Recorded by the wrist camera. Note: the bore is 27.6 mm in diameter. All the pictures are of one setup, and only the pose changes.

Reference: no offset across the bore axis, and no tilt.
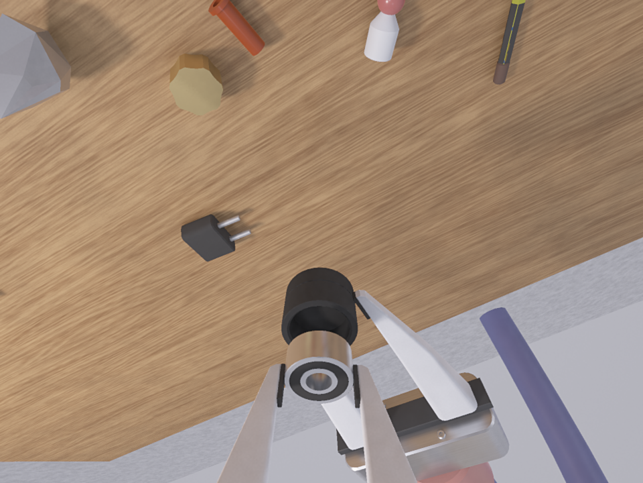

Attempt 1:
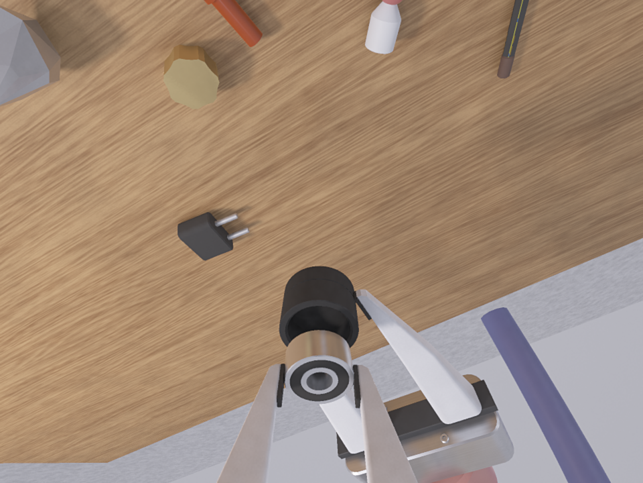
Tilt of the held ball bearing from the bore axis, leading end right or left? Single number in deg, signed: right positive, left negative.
-3.3

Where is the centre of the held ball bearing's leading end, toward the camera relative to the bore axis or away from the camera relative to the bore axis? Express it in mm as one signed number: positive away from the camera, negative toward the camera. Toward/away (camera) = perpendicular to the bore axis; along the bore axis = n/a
4

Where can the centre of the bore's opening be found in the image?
(318, 331)

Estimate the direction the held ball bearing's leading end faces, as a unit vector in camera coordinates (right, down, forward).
[-0.05, -0.48, 0.88]

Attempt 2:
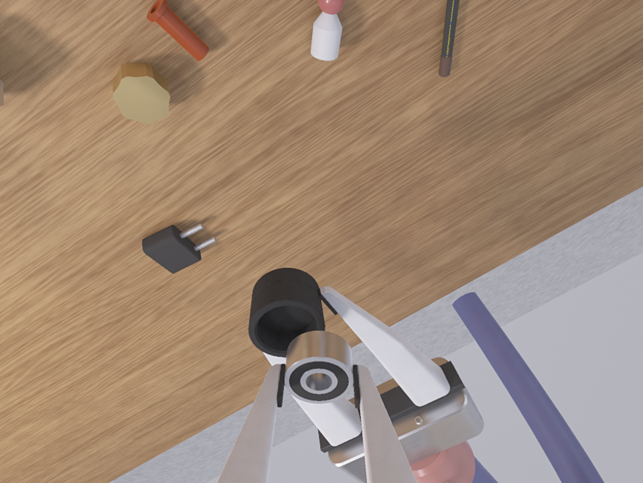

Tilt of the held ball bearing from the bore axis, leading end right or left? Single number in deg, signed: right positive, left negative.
6.0

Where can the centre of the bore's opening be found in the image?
(287, 330)

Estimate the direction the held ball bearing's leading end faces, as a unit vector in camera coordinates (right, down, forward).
[0.00, -0.50, 0.86]

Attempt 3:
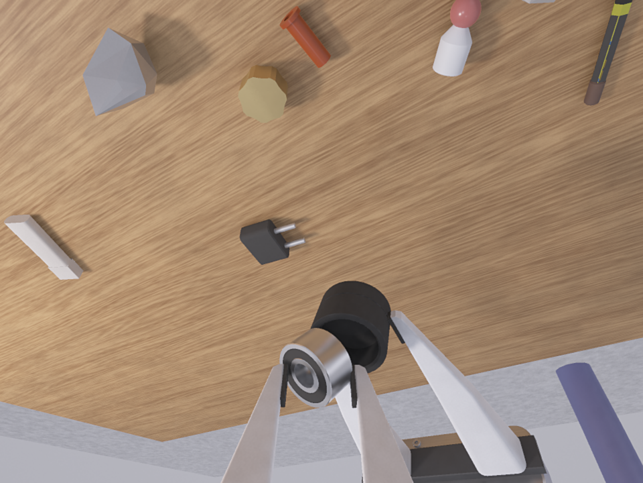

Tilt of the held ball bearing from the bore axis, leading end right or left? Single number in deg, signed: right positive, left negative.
26.3

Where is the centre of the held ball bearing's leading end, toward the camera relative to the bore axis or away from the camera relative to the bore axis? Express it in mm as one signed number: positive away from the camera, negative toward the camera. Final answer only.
2

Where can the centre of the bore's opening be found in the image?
(346, 346)

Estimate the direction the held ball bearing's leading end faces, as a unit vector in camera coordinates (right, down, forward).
[0.63, -0.26, 0.73]

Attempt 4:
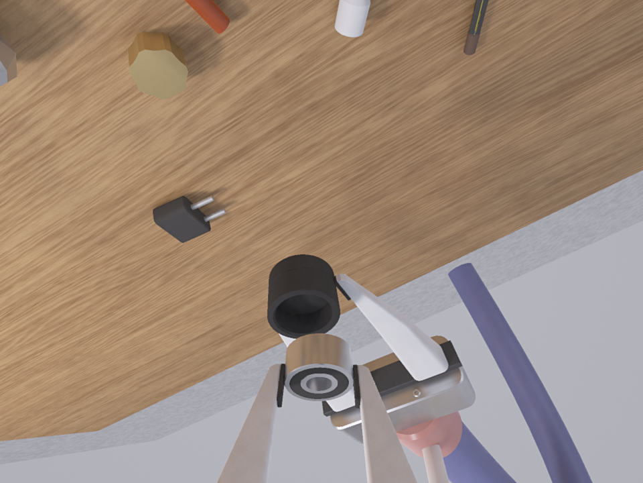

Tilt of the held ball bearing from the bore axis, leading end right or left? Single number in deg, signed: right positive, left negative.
3.7

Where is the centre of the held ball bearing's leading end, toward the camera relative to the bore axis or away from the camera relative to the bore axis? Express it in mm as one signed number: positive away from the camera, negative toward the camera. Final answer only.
-3

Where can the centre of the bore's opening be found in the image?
(304, 316)

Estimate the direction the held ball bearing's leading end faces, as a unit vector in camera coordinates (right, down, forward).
[-0.02, -0.62, 0.78]

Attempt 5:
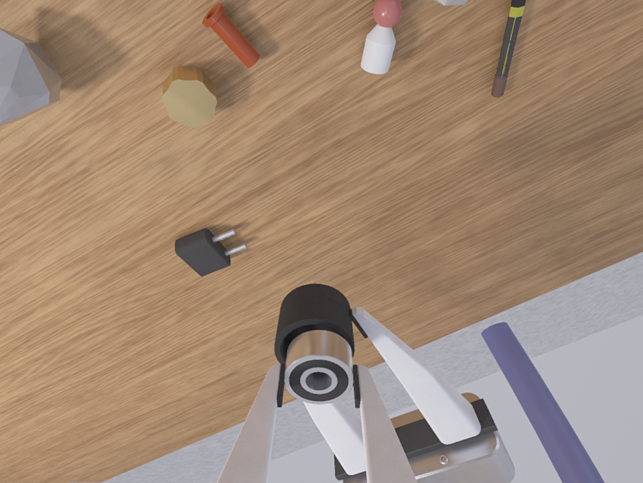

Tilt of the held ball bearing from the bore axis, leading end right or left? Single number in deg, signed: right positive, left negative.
0.8

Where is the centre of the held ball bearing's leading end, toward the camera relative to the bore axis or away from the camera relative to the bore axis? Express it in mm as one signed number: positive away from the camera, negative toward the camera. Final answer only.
-2

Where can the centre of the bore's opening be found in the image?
(314, 350)

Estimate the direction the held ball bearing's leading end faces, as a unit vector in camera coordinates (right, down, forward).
[0.02, -0.47, 0.88]
